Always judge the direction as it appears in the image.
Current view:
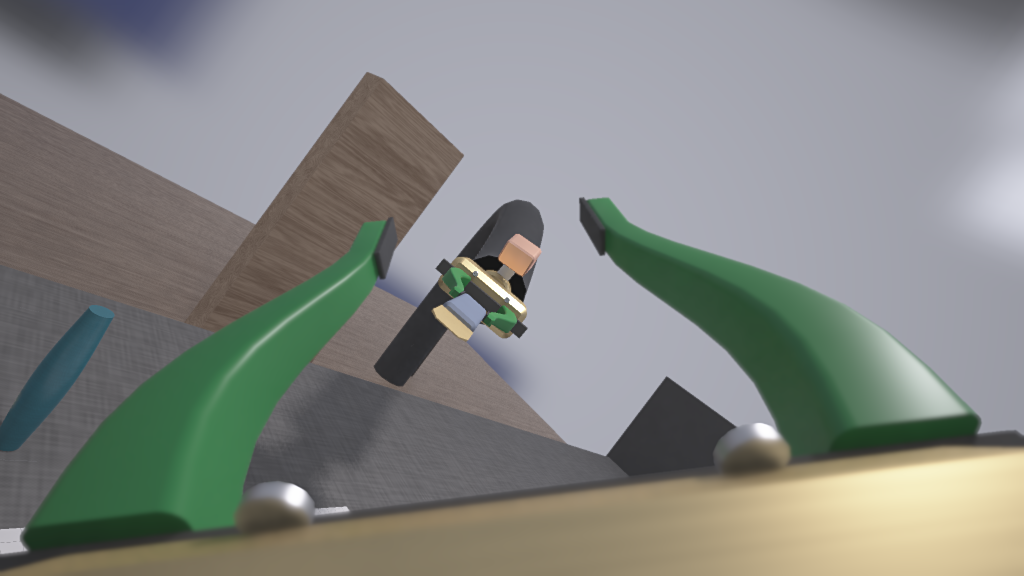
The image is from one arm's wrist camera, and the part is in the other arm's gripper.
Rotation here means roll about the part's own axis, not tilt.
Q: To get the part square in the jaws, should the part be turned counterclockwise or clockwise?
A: counterclockwise
